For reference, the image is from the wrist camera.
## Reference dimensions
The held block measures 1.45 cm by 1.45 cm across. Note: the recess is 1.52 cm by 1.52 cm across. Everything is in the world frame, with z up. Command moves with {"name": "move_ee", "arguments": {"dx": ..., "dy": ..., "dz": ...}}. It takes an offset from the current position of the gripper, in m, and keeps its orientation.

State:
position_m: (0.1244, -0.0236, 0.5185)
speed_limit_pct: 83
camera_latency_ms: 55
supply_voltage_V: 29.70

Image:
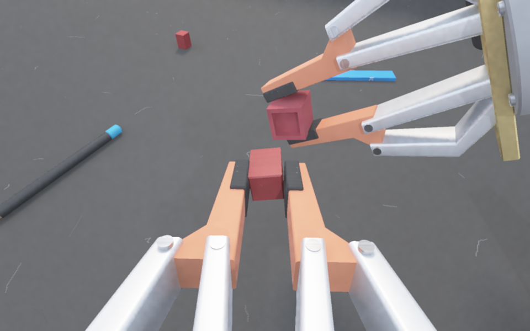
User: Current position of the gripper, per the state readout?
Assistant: (0.1244, -0.0236, 0.5185)
